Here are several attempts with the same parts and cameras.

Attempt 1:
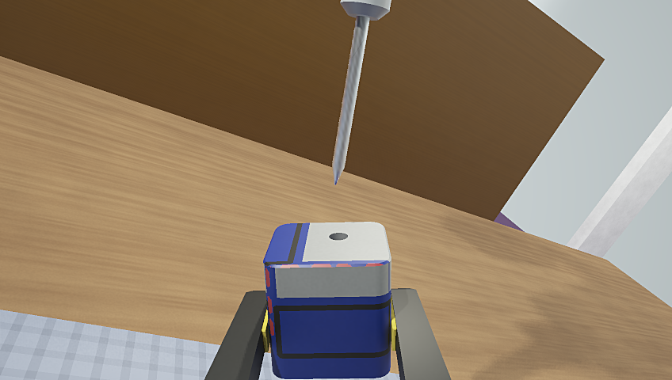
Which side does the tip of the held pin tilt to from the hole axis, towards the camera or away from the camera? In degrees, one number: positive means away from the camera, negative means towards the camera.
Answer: -4

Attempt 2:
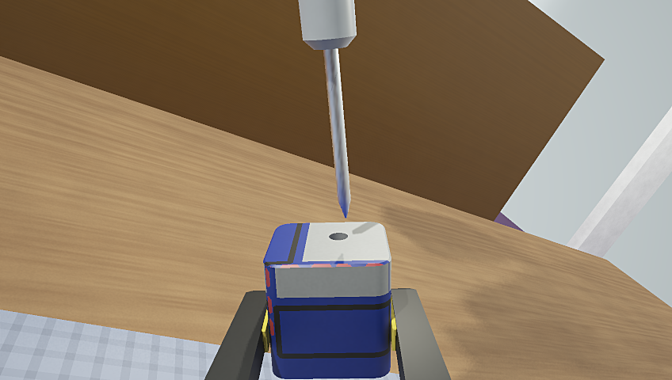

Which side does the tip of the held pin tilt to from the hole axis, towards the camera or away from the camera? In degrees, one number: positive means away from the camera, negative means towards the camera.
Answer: +4

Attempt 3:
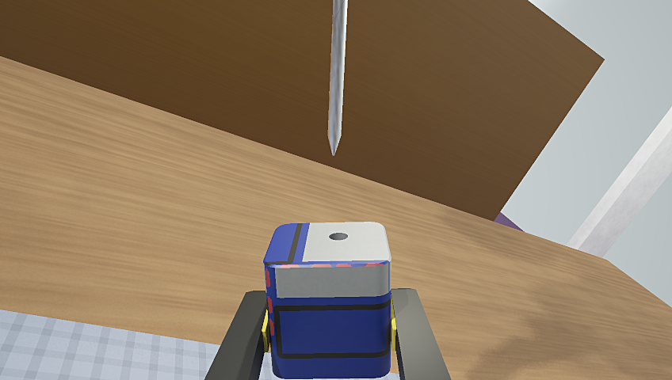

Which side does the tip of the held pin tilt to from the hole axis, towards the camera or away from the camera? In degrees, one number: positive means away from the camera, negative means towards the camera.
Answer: -2

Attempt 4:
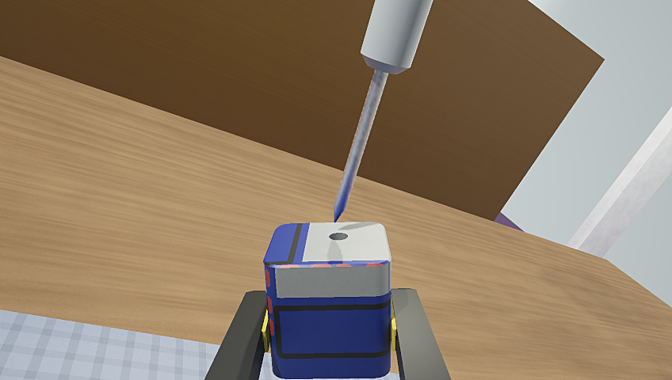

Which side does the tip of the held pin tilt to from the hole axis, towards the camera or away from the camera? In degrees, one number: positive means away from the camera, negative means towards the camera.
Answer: +8

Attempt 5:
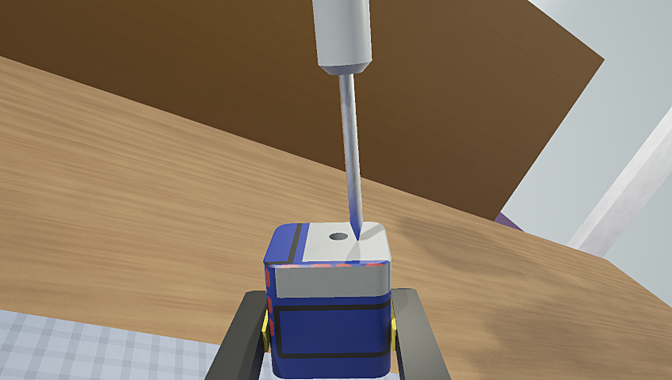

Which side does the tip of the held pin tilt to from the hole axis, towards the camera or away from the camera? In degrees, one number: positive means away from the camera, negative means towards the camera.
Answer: +4

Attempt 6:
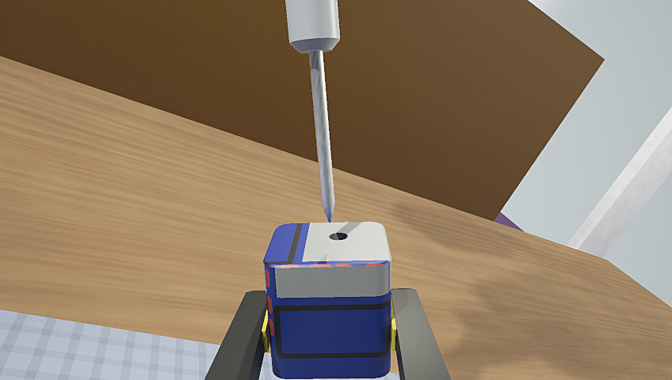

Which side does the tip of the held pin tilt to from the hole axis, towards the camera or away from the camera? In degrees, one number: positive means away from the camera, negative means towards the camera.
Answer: -6

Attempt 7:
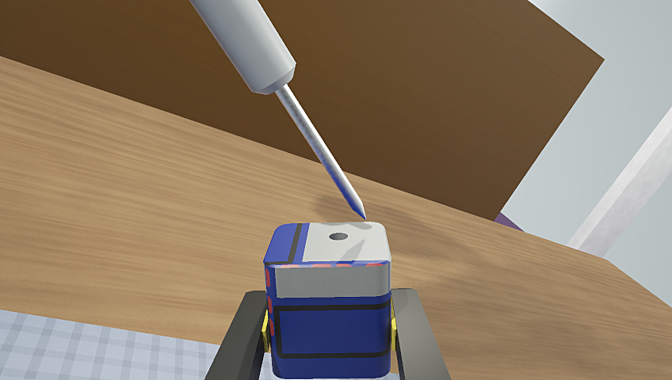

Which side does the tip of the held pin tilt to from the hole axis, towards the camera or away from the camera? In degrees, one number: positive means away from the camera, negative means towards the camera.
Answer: +13

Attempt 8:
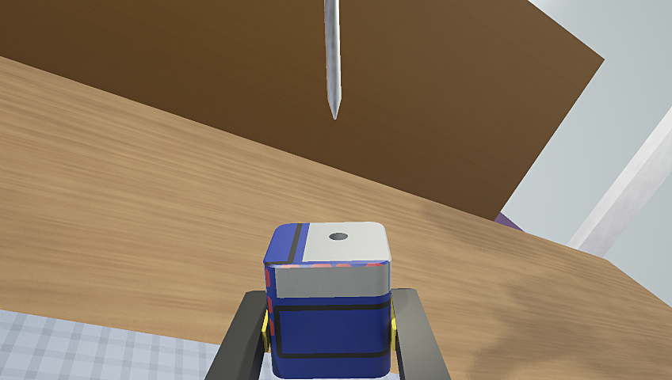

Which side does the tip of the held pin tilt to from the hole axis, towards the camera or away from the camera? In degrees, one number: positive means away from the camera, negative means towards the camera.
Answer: 0
